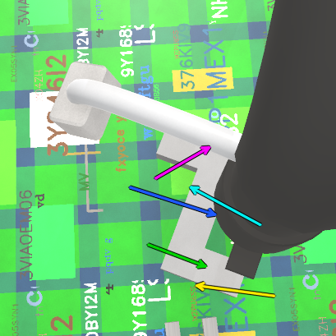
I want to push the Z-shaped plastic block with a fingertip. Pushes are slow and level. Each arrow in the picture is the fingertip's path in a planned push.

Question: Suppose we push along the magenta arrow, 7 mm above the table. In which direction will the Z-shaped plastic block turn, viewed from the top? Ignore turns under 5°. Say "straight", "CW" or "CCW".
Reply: CW
